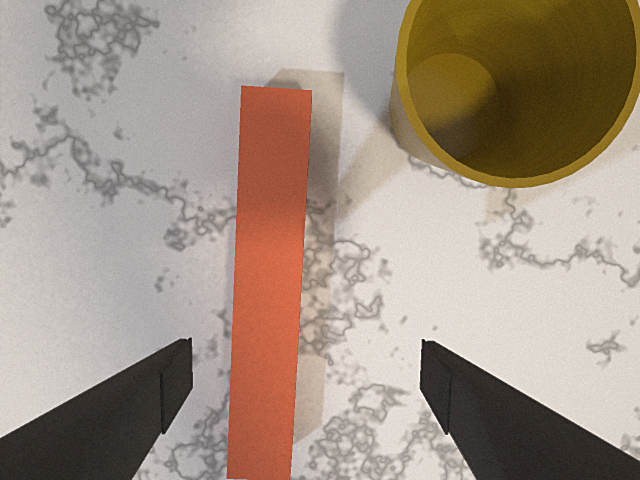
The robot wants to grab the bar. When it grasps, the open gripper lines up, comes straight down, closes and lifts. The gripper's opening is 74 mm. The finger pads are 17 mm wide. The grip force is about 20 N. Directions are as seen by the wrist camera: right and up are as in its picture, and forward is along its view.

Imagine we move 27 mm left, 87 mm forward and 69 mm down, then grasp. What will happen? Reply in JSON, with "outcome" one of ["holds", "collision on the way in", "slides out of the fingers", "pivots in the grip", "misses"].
{"outcome": "holds"}

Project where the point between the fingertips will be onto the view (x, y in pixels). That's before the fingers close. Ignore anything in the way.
[261, 442]

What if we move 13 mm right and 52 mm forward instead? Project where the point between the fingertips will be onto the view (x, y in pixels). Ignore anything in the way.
[339, 328]

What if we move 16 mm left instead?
[259, 363]

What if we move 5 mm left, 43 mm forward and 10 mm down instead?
[299, 355]

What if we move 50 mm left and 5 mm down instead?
[155, 377]

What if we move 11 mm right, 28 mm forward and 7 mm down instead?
[337, 359]

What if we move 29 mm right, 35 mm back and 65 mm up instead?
[423, 133]
